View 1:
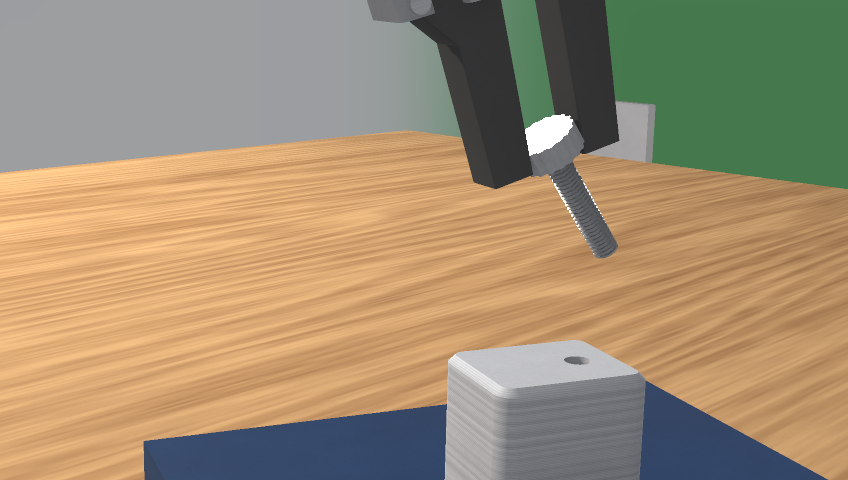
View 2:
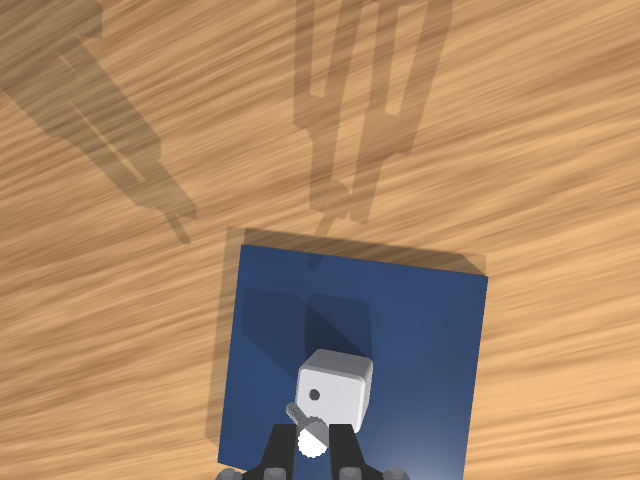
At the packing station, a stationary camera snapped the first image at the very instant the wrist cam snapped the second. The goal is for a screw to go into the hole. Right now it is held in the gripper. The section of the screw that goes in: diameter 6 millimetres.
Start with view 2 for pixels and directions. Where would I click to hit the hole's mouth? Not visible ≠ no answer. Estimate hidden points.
[314, 394]

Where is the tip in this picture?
[291, 408]

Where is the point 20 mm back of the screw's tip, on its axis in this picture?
[304, 426]

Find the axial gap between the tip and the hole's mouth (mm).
26

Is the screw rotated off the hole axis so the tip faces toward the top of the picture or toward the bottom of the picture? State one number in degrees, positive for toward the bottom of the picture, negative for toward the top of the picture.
0

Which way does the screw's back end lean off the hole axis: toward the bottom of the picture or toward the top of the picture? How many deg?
0°

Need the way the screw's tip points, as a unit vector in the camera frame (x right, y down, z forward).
[-0.35, 0.00, 0.93]

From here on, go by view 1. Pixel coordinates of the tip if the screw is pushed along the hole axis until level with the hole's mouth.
[600, 361]

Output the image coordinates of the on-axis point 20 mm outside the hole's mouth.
[582, 275]

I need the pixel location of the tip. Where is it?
[606, 250]

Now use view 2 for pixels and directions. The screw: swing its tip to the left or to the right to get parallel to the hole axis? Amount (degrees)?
35° right

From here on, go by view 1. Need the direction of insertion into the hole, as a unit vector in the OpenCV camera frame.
[-0.02, 0.98, 0.21]

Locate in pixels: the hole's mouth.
[577, 360]

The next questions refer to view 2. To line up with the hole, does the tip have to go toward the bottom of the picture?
yes

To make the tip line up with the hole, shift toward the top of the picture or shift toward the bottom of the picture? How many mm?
3 mm down

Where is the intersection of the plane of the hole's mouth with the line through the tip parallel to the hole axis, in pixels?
[306, 388]

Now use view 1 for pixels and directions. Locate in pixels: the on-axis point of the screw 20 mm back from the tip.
[567, 181]

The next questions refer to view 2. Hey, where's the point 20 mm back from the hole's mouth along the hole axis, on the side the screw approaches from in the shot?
[303, 409]

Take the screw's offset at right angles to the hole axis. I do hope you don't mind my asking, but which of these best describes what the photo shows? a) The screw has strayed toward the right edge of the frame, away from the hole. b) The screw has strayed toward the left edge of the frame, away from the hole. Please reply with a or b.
b

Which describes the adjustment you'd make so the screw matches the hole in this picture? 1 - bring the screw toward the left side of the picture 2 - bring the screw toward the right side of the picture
2
